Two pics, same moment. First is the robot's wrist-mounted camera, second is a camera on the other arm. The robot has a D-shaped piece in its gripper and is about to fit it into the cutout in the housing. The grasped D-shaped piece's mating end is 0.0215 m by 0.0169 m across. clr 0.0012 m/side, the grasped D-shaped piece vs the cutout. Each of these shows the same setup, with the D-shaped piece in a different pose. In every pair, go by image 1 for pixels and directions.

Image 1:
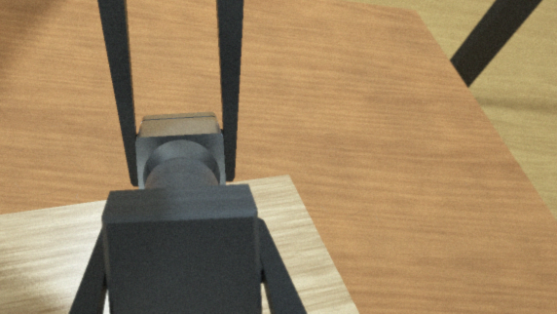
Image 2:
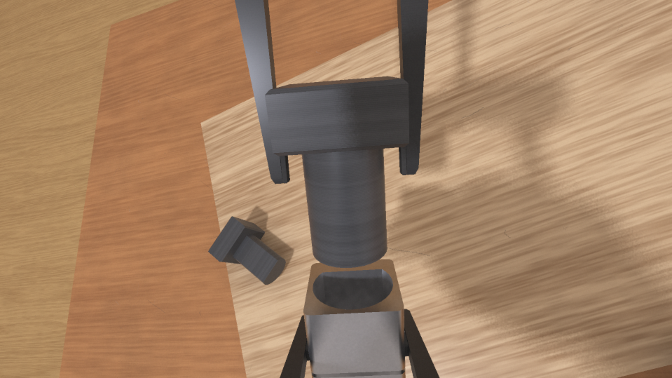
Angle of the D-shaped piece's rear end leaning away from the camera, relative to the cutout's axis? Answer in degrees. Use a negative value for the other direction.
0
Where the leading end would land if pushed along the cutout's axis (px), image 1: (181, 177)

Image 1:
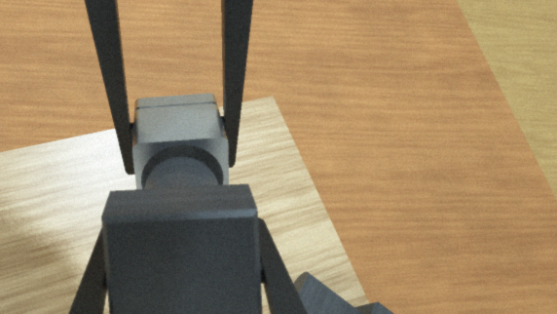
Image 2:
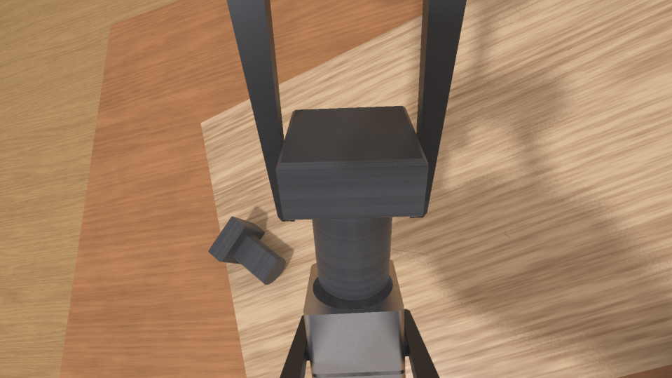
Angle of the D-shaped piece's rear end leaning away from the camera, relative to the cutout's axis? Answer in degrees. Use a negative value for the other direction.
-16
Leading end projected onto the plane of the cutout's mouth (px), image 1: (181, 186)
